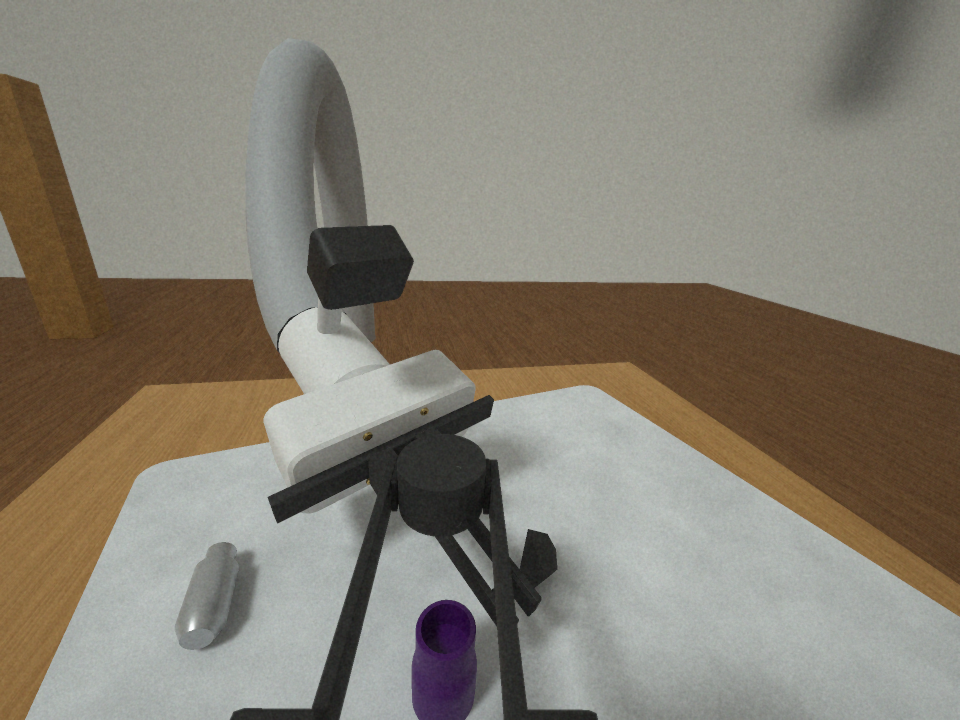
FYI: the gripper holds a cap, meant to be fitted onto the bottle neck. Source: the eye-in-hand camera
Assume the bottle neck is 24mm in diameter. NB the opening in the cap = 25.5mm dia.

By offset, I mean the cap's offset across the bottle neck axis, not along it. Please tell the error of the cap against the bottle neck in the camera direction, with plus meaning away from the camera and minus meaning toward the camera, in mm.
+4.8 mm
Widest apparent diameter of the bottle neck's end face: 60 px
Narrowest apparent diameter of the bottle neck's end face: 57 px
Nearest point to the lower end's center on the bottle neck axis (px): [450, 513]
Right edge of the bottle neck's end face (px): [474, 626]
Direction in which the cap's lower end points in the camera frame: [-0.05, 0.91, 0.42]
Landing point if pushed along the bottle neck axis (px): [438, 615]
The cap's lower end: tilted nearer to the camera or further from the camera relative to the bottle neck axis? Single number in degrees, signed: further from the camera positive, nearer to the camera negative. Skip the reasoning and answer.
2
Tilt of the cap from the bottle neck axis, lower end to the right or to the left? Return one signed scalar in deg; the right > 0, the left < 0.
1
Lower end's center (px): [441, 502]
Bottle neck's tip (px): [446, 627]
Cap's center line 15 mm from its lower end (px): [441, 469]
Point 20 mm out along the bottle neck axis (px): [447, 592]
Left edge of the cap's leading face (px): [399, 503]
